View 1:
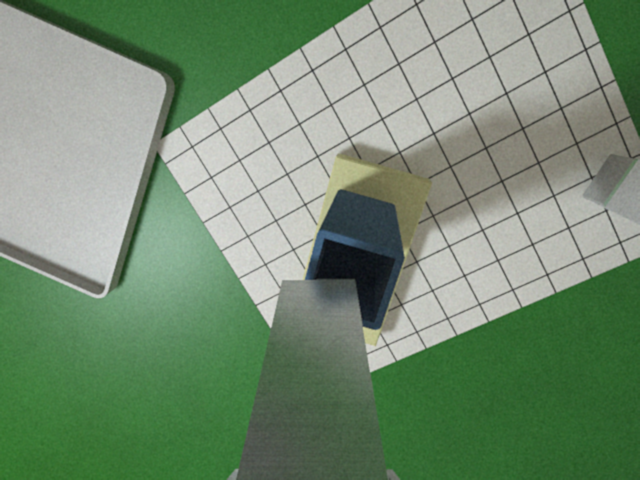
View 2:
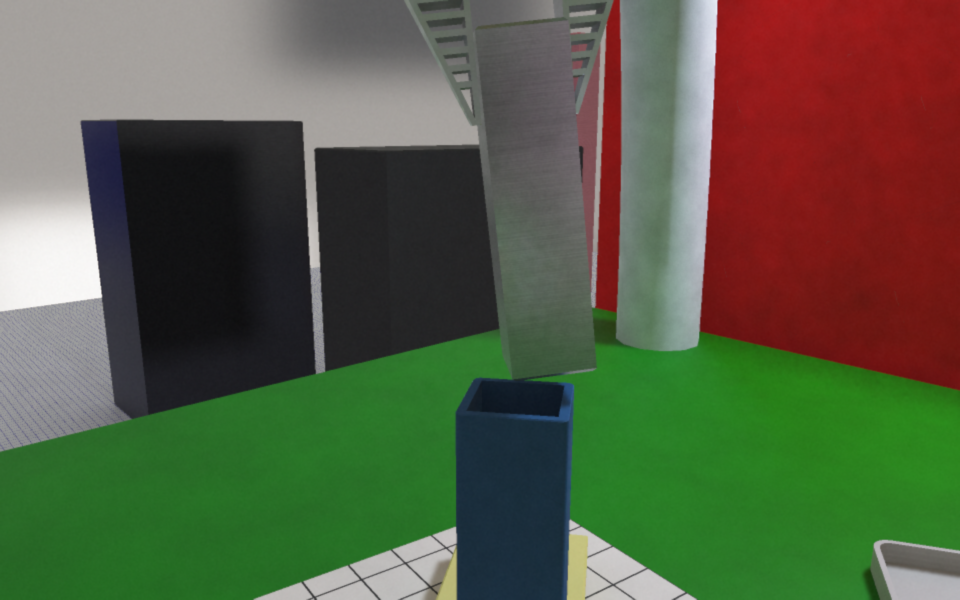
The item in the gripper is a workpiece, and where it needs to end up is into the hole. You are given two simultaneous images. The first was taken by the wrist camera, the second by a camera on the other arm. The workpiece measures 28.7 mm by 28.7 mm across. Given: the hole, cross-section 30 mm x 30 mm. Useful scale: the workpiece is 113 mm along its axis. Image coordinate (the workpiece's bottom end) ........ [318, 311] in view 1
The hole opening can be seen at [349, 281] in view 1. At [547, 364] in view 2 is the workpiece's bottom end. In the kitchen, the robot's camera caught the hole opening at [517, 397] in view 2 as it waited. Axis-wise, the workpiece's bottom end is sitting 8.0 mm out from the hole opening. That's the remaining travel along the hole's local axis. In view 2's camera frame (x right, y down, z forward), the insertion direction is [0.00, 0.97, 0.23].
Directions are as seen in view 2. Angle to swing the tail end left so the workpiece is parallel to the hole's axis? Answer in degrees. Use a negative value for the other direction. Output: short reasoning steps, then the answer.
Leading end at [547, 364]
50 mm back along its center line: [534, 224]
If it were straight, that would be at [551, 223]
The difference has a component of 17.0 px left
At about 2.97 px/mm, that's 17.0 / 2.97 = 5.7 mm
Its tail end leans asin(5.7 / 50) = 7° that way, so its leading end points right
Final answer: -7

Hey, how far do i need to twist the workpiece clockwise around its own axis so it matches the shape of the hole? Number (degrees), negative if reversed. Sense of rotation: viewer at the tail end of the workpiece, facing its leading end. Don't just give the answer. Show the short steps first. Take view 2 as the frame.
Across its leading end, its midline runs from [511, 369] to [584, 359]
Matched to the hole, that would run from [511, 366] to [585, 362]
So it's rolled about 15° counterclockwise
Final answer: 15

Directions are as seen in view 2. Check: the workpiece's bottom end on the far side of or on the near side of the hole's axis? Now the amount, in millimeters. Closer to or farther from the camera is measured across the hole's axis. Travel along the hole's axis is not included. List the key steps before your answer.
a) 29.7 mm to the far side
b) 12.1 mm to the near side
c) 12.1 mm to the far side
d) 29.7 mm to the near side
View 2: leading end at [547, 364], hole at [517, 397]
View 1: leading end at [318, 311], hole at [349, 281]
Let g be the gap along the axis, d the offset away from view 2's camera, and s the offset to the right in view 2
s ≈ 10.2 mm
In view 2 it looks 11.7 mm out along the axis: 0.94 g + 0.35 d - 0.01 s = 11.7
In view 1 it looks 13.9 mm out along the axis: 0.37 g + 0.93 d - 0.03 s = 13.9
Solving: g = 8.1 mm, d = 12.1 mm
Final answer: c

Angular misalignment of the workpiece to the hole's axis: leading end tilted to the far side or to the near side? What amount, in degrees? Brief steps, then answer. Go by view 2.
If it were straight, the workpiece would be seen about 72° from end-on
It's seen about 72° from end-on
Its tail end leans 72 - 72 = 0°
Final answer: 0°
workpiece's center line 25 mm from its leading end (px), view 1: [317, 343]
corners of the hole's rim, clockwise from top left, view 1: [324, 238], [395, 258], [374, 323], [306, 302]
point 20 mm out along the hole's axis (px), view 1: [346, 301]
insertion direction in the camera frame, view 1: [0.12, -0.28, 0.95]
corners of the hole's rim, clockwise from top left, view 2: [481, 380], [564, 385], [558, 416], [466, 410]
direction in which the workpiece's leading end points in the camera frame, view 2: [0.11, 0.97, 0.22]
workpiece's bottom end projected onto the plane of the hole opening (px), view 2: [547, 386]
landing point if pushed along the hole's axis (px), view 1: [321, 303]

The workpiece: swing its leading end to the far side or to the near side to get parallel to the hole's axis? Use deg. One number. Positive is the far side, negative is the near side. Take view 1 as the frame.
0
